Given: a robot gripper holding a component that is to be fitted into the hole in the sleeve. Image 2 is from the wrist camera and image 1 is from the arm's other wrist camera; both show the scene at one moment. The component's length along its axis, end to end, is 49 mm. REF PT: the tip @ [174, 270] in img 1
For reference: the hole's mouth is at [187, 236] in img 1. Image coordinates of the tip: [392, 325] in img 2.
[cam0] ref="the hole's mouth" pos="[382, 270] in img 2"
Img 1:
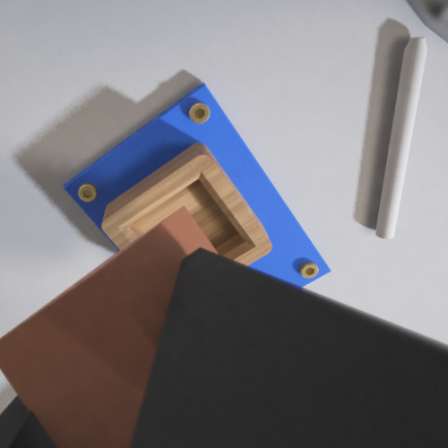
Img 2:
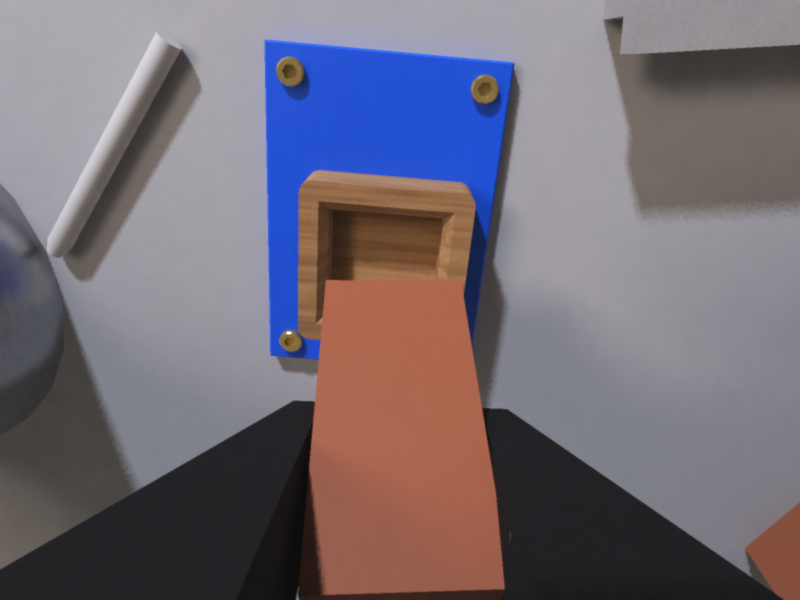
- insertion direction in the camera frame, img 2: [0.01, -0.41, 0.91]
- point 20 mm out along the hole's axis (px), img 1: [192, 276]

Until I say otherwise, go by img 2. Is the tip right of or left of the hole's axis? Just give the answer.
right
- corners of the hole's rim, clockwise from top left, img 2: [327, 211], [444, 221], [432, 325], [325, 316]
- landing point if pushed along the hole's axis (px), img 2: [395, 286]

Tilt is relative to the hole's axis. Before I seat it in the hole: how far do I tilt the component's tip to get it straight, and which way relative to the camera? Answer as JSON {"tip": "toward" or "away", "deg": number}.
{"tip": "away", "deg": 20}

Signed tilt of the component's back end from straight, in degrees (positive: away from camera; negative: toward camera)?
+20°
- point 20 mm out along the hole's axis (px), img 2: [376, 310]

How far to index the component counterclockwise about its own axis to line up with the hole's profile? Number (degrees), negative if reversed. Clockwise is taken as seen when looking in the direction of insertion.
-3

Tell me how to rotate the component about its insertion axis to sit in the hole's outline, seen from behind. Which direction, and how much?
Clockwise, 3 degrees

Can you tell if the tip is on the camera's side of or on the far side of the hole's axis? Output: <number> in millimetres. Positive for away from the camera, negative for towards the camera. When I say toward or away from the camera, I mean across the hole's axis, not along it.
+3

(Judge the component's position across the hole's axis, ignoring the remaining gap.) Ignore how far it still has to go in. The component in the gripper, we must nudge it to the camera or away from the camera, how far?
To the camera, 3 mm.
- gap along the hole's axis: 19 mm
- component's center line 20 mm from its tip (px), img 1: [149, 301]
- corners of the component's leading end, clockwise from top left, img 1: [111, 256], [184, 205], [241, 286], [164, 331]
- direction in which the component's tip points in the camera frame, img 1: [0.29, -0.17, 0.94]

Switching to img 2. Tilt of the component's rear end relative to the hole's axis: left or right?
right

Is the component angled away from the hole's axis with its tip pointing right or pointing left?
left
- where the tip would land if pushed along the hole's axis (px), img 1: [171, 234]

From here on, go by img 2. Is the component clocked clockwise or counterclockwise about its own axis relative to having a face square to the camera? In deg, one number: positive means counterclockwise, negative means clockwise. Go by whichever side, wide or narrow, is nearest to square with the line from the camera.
-3
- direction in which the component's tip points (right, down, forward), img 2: [-0.04, -0.70, 0.71]
